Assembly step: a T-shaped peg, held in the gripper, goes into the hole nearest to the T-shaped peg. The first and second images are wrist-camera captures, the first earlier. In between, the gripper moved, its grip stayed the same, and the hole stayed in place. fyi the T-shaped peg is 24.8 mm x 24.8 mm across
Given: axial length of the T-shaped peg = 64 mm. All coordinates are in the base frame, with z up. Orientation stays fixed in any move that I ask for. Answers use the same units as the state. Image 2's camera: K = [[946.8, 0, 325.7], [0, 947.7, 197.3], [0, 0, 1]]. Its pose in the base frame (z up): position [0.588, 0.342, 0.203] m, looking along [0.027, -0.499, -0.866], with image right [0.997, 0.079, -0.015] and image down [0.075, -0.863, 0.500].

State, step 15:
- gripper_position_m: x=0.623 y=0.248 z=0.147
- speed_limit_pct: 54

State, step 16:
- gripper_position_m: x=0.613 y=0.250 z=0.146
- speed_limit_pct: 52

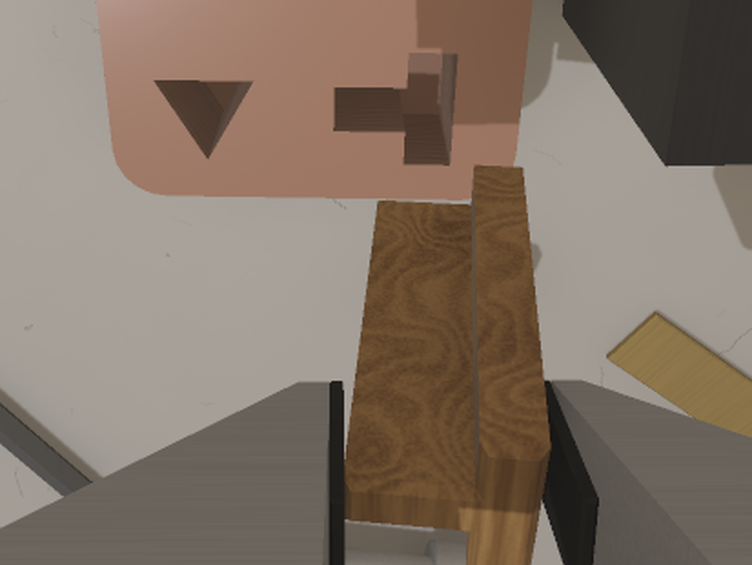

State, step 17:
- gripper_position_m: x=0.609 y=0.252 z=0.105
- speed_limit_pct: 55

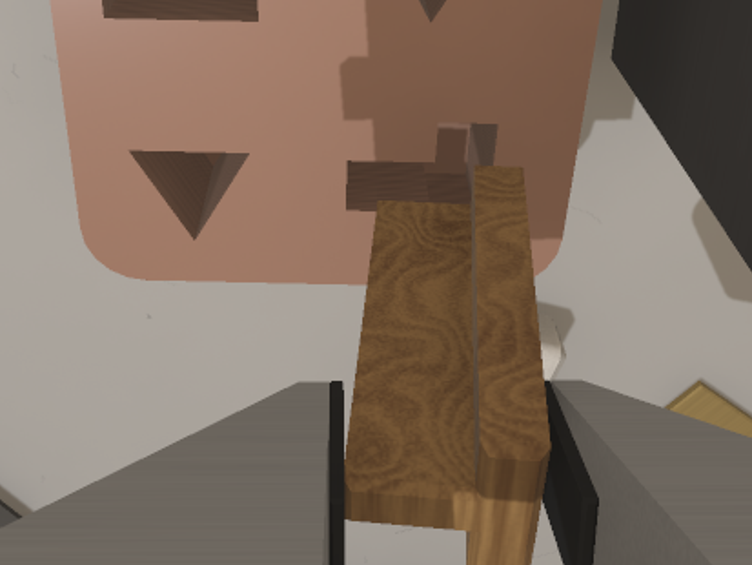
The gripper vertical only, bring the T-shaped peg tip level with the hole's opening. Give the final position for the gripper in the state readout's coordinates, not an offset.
x=0.609 y=0.252 z=0.094
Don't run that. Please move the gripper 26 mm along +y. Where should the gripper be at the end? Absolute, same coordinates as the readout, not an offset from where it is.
x=0.609 y=0.278 z=0.105
